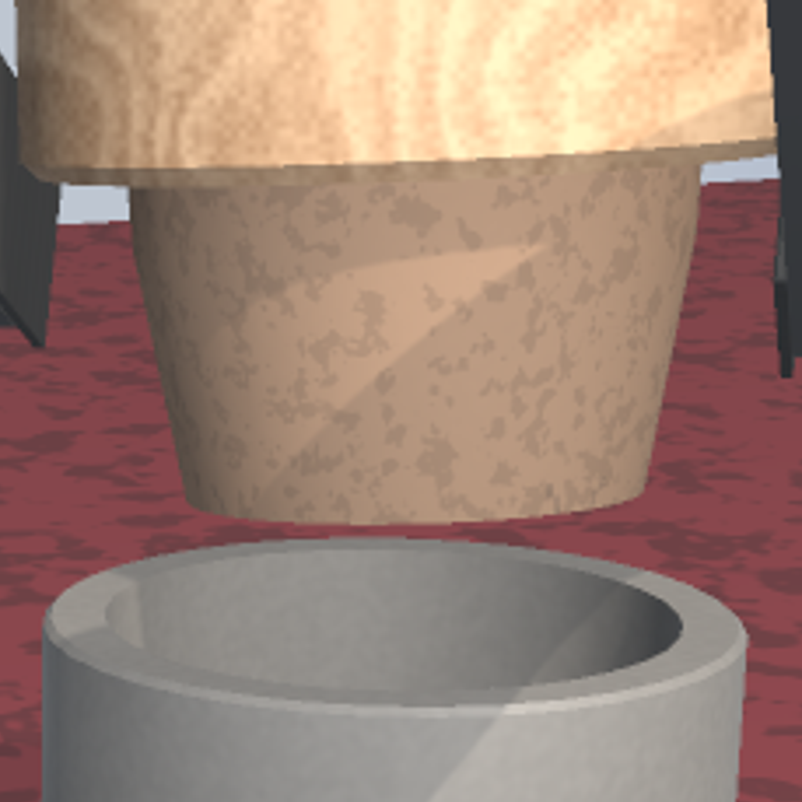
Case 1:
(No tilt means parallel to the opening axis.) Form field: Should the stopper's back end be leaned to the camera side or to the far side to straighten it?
The back end should be leaned 5° to the camera side.
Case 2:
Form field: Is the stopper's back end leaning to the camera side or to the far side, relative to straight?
The back end leans 5° to the far side.
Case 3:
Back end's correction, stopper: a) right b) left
a
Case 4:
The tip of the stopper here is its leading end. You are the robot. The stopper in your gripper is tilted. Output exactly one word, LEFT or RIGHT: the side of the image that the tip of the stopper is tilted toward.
RIGHT
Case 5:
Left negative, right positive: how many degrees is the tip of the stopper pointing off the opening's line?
3°
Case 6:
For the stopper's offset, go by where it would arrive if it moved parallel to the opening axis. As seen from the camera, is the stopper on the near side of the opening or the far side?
far
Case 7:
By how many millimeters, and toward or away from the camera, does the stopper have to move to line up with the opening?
5 mm toward the camera.
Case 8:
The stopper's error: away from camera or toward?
Away from the camera.
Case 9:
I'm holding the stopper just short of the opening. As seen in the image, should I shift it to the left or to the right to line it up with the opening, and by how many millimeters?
To the left, 1 mm
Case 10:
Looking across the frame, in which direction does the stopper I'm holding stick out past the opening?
To the right.
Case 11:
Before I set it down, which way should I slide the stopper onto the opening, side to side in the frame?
Left
